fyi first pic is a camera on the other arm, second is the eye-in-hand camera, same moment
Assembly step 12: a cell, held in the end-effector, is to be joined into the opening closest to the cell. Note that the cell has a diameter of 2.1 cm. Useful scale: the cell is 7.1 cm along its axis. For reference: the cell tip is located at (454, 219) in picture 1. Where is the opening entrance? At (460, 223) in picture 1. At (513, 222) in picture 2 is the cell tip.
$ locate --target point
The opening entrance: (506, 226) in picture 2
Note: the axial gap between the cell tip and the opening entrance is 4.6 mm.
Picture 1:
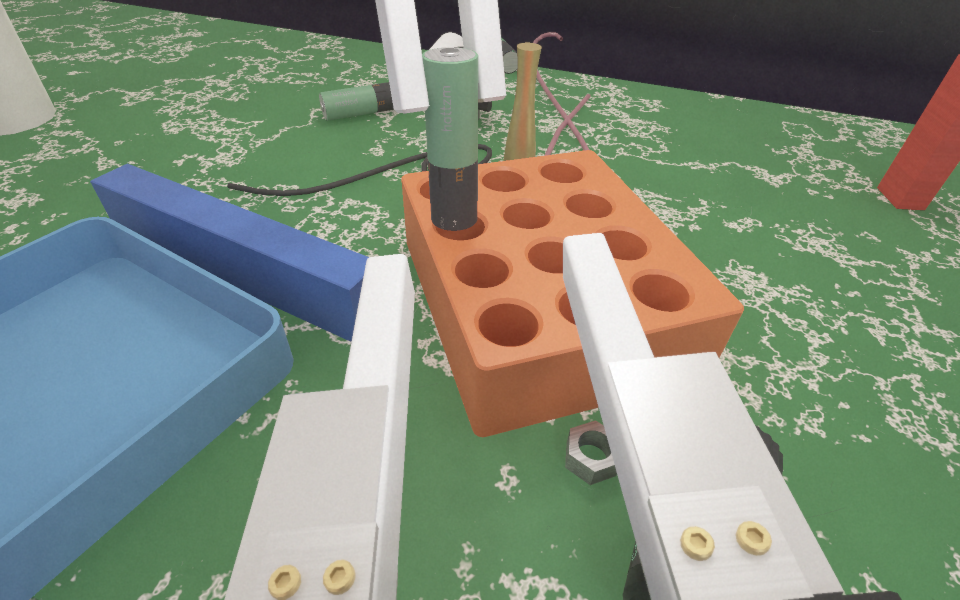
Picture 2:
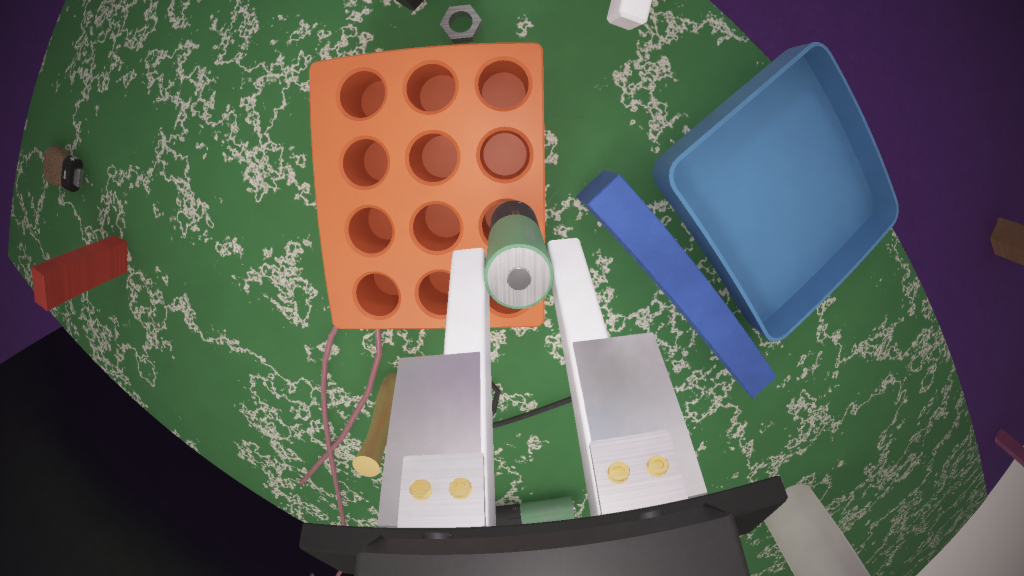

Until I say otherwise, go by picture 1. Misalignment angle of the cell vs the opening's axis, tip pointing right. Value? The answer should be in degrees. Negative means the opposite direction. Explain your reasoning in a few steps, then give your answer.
Tip at (454, 219)
50 mm back along its center line: (451, 108)
If it were straight, that would be at (453, 111)
The difference has a component of 2.5 px left
At about 2.56 px/mm, that's 2.5 / 2.56 = 1.0 mm
Its rear end leans asin(1.0 / 50) = 1° that way, so its tip points right
=> 1
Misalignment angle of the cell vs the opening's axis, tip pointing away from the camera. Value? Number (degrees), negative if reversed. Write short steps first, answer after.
Tip at (454, 219)
50 mm back along its center line: (451, 108)
If it were straight, that would be at (453, 111)
The difference has a component of 3.3 px away from the camera
At about 1.08 px/mm, that's 3.3 / 1.08 = 3.1 mm
Its rear end leans asin(3.1 / 50) = 4° that way, so its tip points towards the camera
=> -4
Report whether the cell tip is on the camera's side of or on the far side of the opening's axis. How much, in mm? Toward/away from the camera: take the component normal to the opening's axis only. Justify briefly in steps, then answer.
Tip at (454, 219), opening at (460, 223)
Gap along the axis ≈ 4.6 mm
Pushed straight in, it lands at (454, 227)
Its miss has a component of 4.0 px towards the camera
Scale that way ≈ 1.26 px/mm
Offset = 4.0 / 1.26 = 3.2 mm
=> Camera's side, 3.2 mm
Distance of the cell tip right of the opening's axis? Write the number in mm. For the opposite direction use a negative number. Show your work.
Tip at (454, 219), opening at (460, 223)
Gap along the axis ≈ 4.6 mm
Pushed straight in, it lands at (454, 227)
Its miss has a component of 5.8 px left
Scale that way ≈ 2.17 px/mm
Offset = 5.8 / 2.17 = 2.7 mm
=> -2.7
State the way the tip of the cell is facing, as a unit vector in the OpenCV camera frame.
[-0.01, 0.77, 0.64]
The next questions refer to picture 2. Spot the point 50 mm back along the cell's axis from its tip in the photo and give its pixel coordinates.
(517, 257)
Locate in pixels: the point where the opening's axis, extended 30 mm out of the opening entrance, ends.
(506, 239)
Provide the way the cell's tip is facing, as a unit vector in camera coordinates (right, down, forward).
[-0.02, -0.38, 0.93]
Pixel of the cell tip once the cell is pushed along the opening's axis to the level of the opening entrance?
(513, 221)
